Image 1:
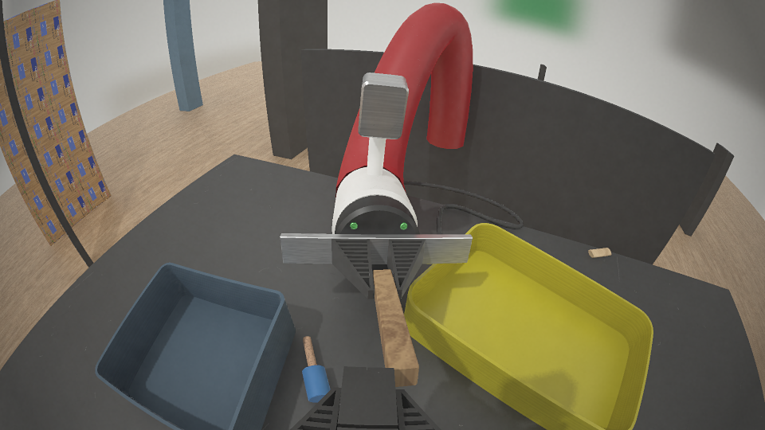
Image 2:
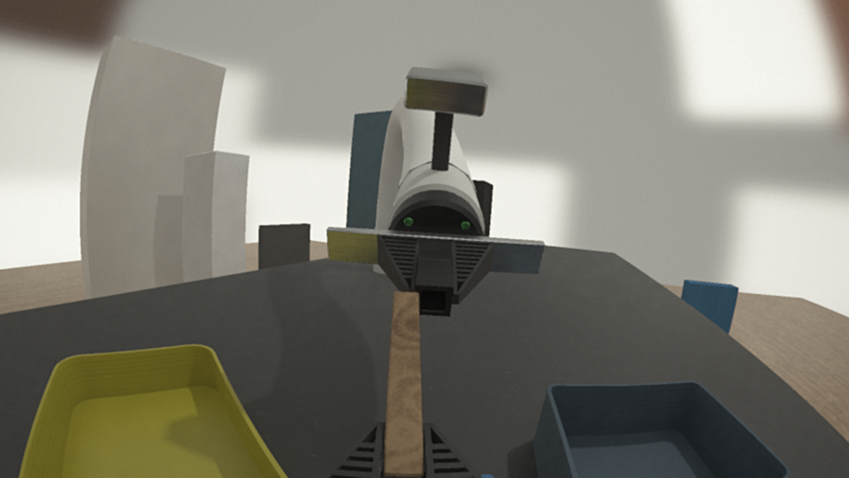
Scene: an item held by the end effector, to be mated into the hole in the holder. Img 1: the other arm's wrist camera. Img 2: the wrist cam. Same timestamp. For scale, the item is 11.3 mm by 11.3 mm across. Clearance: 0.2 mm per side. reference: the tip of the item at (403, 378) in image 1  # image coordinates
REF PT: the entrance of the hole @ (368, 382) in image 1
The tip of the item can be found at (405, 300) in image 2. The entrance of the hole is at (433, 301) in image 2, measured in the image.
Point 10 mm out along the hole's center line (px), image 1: (369, 363)
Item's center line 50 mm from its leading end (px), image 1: (388, 307)
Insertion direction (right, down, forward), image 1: [0.02, 0.31, -0.95]
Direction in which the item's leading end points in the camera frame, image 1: [0.10, 0.26, -0.96]
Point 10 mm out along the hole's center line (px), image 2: (432, 314)
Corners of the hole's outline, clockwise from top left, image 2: (421, 290), (446, 291), (444, 311), (420, 310)
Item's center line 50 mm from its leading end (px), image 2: (403, 389)
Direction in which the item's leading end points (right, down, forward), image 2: [-0.03, -0.49, 0.87]
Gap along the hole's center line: 1.9 mm
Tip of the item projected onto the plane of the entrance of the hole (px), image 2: (406, 298)
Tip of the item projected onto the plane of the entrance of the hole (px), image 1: (404, 381)

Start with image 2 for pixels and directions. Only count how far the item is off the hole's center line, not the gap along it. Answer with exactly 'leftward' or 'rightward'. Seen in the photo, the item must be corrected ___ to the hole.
rightward

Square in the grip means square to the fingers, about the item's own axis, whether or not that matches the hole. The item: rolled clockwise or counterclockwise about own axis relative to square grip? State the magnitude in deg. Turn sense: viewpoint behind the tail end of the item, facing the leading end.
Clockwise, 1.6°

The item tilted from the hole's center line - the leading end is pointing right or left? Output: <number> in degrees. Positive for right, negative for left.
-4.6

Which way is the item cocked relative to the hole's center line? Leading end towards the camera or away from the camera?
Towards

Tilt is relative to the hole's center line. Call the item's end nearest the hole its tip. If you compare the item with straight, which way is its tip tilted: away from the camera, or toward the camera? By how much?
Toward the camera, 3.3 degrees

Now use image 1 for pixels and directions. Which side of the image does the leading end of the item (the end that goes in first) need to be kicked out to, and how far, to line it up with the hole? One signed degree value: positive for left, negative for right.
4.7°
